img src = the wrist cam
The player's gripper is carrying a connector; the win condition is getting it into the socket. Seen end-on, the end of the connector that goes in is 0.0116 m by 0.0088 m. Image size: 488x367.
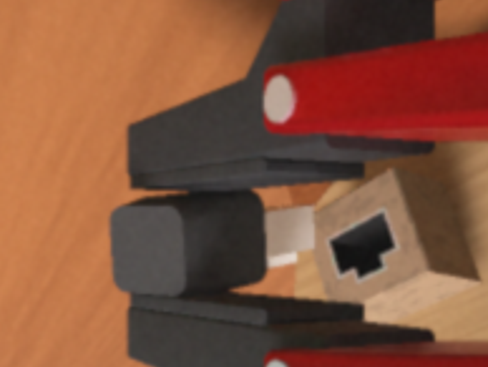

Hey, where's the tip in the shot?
(282, 226)
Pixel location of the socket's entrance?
(361, 243)
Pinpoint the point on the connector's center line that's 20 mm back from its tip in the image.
(204, 240)
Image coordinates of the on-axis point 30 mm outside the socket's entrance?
(247, 219)
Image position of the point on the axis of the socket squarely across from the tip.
(282, 226)
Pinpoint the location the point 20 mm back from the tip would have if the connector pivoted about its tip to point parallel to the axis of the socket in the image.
(194, 207)
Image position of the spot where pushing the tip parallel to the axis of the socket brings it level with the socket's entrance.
(361, 243)
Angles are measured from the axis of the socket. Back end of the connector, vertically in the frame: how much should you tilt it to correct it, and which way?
12°, up
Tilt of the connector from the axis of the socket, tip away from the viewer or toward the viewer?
Away
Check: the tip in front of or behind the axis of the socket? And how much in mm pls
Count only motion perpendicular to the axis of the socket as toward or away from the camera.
0 mm
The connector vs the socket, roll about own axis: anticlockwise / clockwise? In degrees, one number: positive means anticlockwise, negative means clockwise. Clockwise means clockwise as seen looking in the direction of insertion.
-26
